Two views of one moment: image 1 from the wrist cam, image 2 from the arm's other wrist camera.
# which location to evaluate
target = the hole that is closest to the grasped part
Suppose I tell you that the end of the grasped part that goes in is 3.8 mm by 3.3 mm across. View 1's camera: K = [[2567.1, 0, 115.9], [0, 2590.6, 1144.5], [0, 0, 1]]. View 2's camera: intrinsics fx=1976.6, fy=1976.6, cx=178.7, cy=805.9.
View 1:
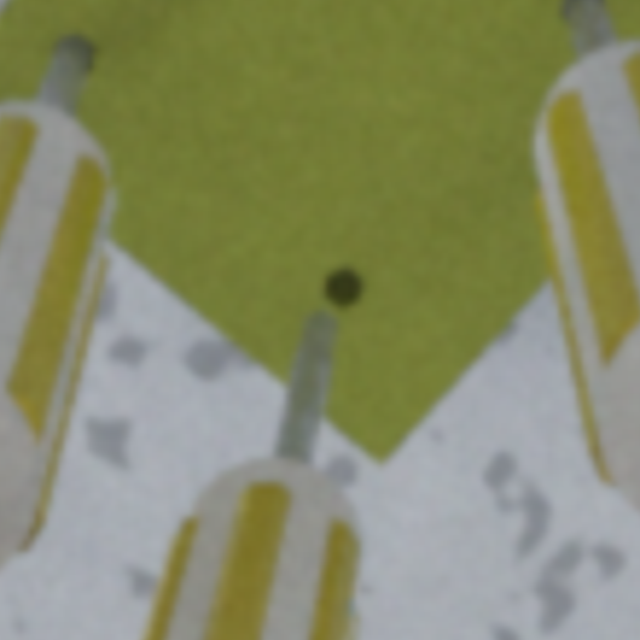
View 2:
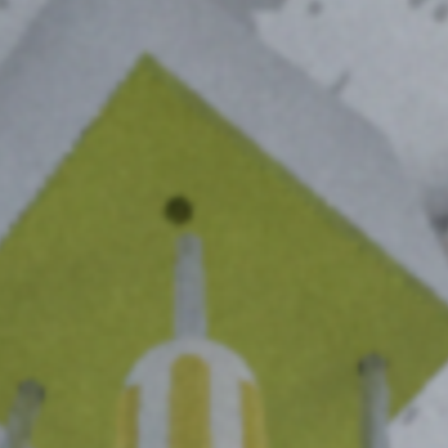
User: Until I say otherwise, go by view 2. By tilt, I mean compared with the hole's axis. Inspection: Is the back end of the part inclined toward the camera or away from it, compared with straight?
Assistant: The back end is inclined 2° toward the camera.
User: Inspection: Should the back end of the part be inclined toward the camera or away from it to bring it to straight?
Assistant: The back end should be inclined 2° away from the camera.
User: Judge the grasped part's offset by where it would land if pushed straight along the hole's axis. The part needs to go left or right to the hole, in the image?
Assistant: Left
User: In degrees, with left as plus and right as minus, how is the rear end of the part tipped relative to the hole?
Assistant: -4°
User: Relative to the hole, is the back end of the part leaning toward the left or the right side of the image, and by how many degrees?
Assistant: Toward the right side, 4 degrees
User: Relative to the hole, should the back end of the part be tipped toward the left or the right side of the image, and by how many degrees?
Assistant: Toward the left side, 4 degrees
